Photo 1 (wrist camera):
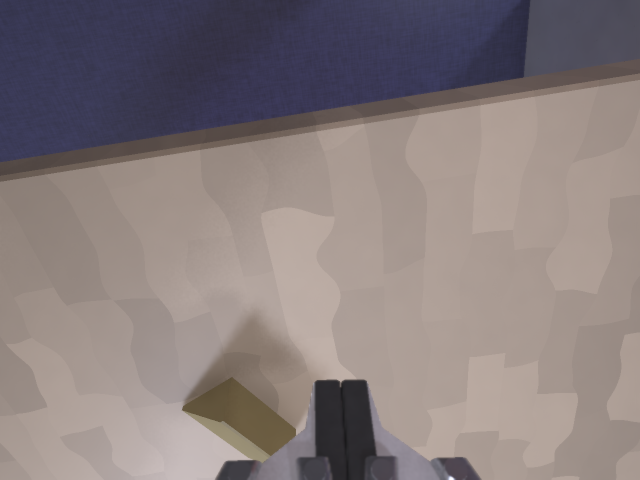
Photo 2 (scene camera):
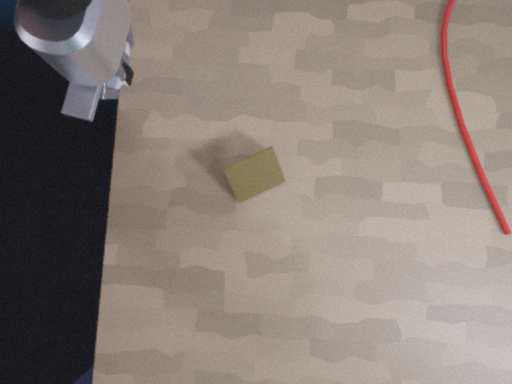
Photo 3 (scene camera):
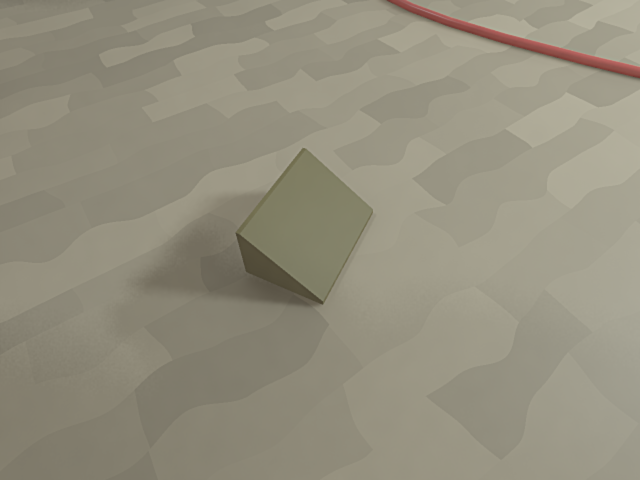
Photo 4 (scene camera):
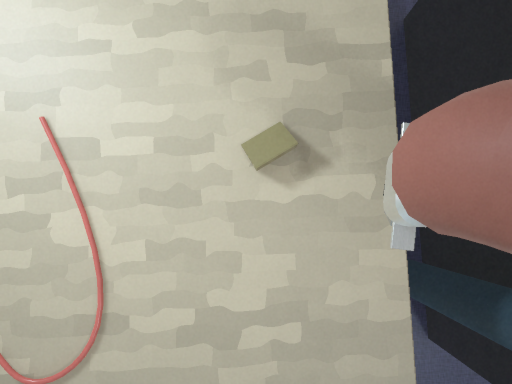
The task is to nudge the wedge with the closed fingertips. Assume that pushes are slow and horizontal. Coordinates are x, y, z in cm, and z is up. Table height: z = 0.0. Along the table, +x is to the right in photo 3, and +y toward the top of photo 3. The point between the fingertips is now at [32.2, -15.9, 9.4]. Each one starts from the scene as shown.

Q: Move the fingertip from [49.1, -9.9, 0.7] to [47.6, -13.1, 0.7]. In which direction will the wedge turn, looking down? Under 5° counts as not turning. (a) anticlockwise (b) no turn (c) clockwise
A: c

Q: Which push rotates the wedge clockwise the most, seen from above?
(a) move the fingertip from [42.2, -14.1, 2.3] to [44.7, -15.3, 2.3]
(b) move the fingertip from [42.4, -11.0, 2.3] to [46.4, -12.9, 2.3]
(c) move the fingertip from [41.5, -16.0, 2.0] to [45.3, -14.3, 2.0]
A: (b)

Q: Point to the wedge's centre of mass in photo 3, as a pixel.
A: [302, 224]

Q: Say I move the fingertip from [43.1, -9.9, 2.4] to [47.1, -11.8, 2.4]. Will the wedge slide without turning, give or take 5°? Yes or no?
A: No
